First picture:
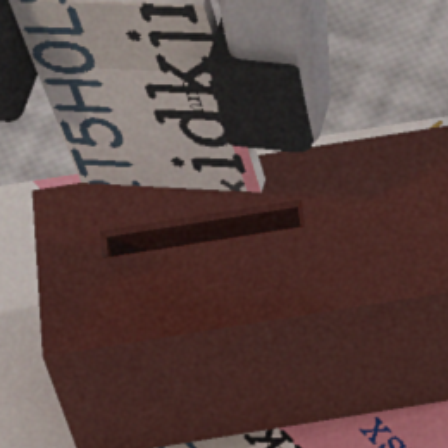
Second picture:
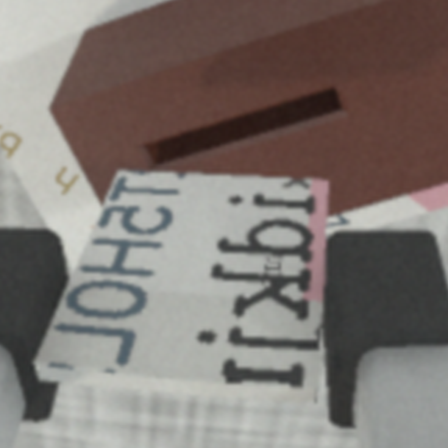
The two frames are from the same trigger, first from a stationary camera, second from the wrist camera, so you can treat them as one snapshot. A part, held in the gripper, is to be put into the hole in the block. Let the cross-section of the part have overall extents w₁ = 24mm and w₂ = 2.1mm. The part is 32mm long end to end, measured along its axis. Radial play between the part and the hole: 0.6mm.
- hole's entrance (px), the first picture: [202, 228]
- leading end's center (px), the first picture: [173, 182]
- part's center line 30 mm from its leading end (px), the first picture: [112, 9]
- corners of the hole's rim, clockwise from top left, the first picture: [105, 233], [297, 203], [299, 223], [106, 254]
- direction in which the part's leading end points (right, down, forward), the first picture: [0.12, 0.60, 0.79]
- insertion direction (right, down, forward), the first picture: [0.05, 0.55, 0.83]
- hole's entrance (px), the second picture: [242, 130]
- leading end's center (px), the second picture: [222, 182]
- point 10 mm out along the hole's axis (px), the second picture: [239, 175]
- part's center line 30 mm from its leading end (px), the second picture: [176, 369]
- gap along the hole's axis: 10.2 mm
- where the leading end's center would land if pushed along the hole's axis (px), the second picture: [226, 136]
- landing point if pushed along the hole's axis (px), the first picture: [186, 231]
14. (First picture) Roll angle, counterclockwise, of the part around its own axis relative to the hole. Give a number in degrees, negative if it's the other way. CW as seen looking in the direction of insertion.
-19.3
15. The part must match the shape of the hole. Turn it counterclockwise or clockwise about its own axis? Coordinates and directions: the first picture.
counterclockwise
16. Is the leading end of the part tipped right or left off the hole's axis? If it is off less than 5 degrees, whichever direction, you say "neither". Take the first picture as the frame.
neither
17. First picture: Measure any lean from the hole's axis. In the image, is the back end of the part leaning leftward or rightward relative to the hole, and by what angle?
Leftward, 3.4°
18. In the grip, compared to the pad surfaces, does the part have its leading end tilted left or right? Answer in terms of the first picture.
right
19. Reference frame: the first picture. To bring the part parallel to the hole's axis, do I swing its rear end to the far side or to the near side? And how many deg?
near side, 4.2 degrees
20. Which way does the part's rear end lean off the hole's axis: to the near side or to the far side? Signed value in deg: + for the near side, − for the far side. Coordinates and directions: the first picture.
-4.2
